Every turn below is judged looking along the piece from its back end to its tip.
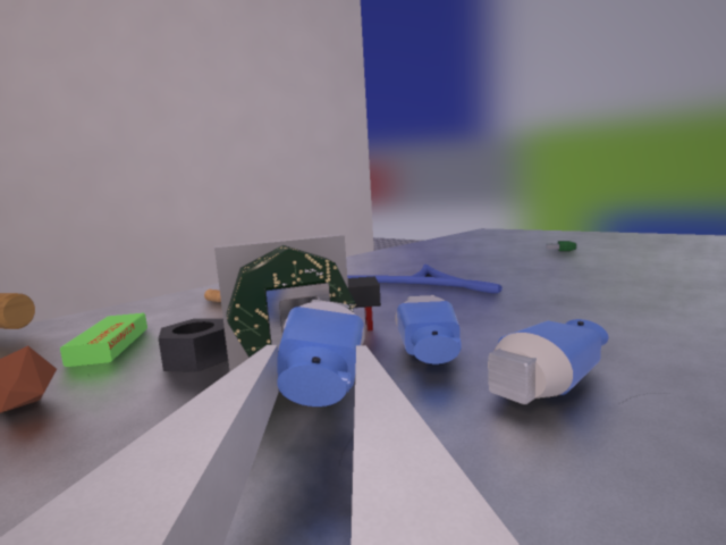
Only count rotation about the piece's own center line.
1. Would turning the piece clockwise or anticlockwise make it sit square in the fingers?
Anticlockwise

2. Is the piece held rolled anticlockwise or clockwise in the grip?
Clockwise
